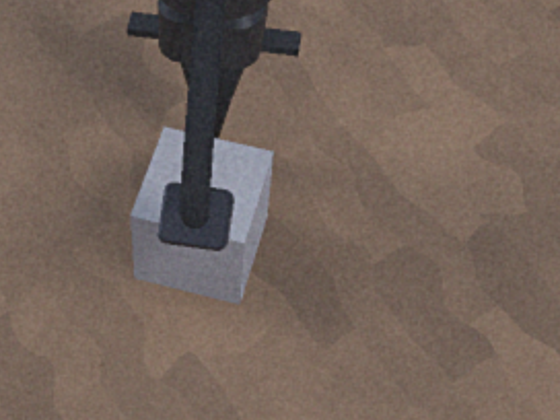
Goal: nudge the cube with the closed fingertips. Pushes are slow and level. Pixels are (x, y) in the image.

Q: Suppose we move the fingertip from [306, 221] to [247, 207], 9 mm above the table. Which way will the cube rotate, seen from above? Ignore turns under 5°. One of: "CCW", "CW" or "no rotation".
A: CCW
